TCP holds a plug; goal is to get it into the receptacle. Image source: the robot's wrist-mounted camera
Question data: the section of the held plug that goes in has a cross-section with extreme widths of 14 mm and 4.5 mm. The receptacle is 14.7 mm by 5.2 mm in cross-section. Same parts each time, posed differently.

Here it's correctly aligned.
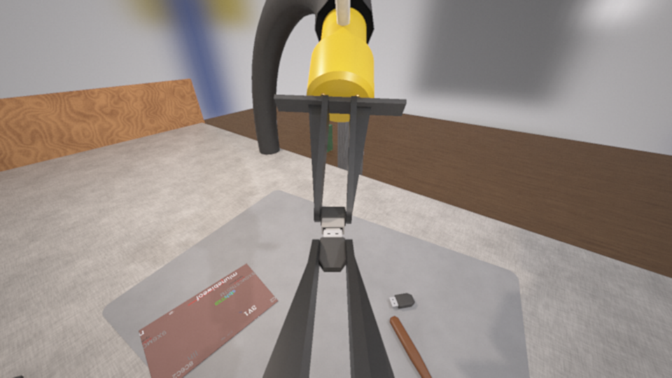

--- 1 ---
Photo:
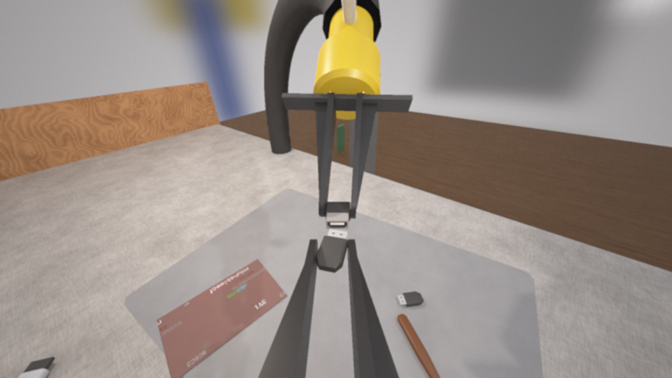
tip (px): (338, 232)

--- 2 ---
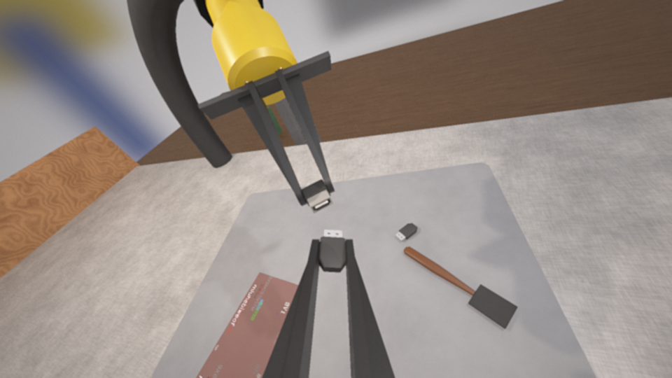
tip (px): (332, 231)

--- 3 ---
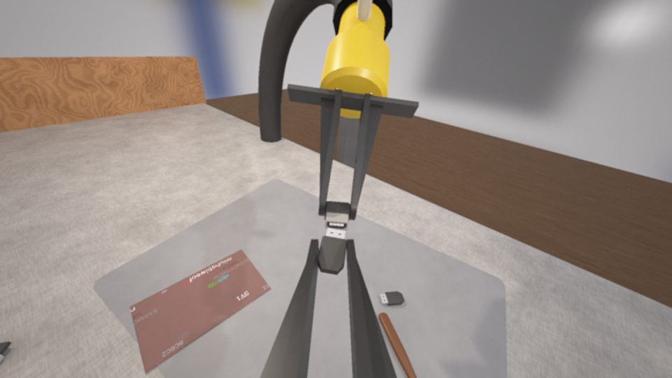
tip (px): (336, 231)
